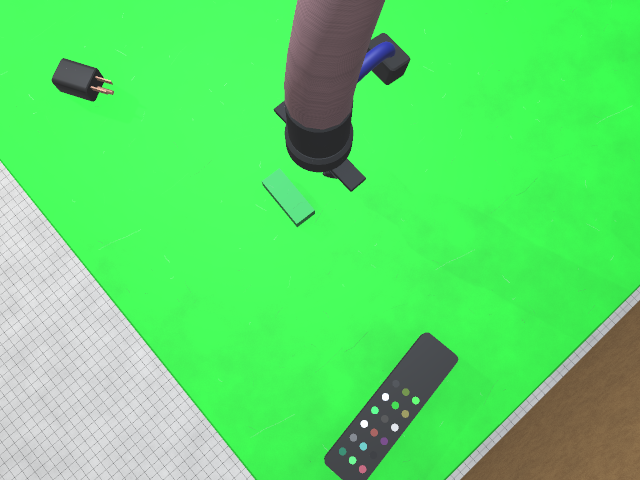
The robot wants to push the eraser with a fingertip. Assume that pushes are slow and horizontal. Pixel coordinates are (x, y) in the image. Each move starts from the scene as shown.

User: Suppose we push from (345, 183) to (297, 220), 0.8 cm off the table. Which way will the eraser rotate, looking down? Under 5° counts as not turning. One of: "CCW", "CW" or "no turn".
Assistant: CW

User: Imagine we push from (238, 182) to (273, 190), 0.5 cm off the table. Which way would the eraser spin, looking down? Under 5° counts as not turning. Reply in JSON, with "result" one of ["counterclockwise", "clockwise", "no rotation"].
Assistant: {"result": "clockwise"}

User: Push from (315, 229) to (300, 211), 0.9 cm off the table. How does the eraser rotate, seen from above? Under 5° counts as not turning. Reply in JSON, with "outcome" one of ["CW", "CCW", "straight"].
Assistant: {"outcome": "straight"}

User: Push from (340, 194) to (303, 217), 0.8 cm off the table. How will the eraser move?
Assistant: It slides, and turns clockwise by about 30° (seen from above).

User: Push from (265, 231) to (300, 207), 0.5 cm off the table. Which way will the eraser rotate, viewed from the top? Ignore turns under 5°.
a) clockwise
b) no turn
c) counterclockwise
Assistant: c

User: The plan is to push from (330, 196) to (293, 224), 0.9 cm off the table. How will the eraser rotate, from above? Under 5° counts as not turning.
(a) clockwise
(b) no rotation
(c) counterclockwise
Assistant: a

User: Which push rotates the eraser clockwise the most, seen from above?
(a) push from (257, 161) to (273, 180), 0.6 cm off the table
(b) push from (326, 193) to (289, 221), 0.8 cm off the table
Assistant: (b)
